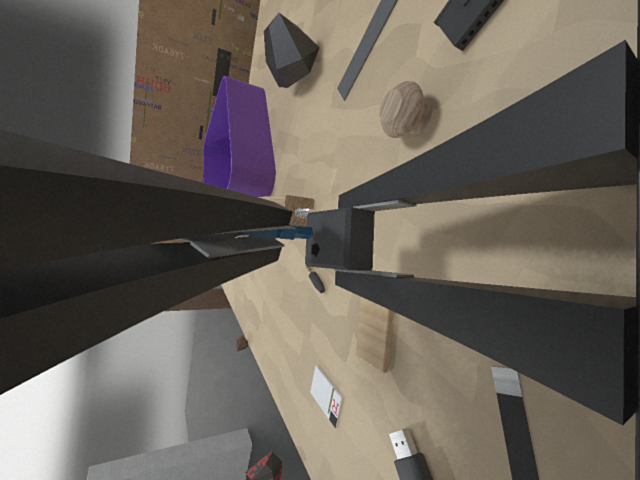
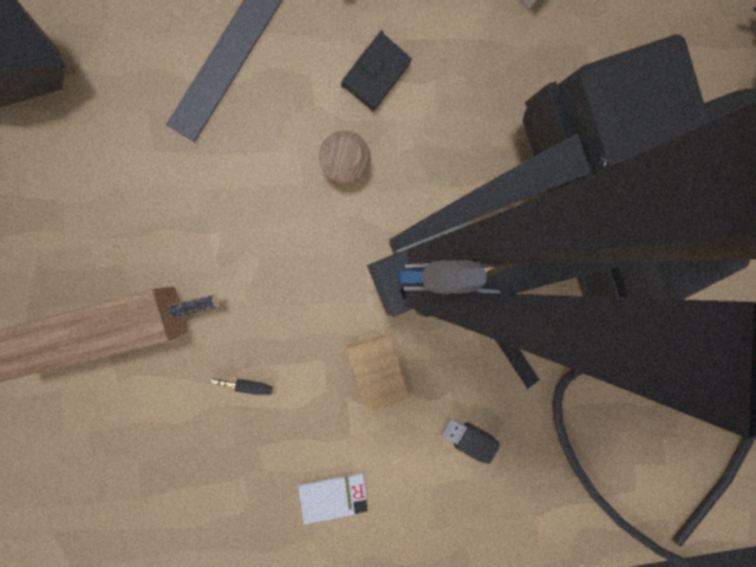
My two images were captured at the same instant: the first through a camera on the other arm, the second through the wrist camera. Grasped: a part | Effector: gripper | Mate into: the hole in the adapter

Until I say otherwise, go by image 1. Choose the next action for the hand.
Twist the part 21° counterclockwise, as seen from its back end. Move the part 7.5 mm down in the image. Then slide it straight in.
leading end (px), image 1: [309, 232]
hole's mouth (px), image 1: [314, 249]
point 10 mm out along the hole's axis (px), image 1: [296, 248]
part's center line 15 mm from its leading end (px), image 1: [280, 230]
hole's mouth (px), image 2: [407, 292]
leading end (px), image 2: [403, 276]
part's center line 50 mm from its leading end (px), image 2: [452, 276]
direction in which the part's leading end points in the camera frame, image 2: [-0.24, -0.03, 0.97]
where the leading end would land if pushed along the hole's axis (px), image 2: [401, 276]
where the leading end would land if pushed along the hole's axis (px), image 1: [315, 233]
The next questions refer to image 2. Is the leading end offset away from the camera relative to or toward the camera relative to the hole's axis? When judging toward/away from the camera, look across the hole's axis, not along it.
toward
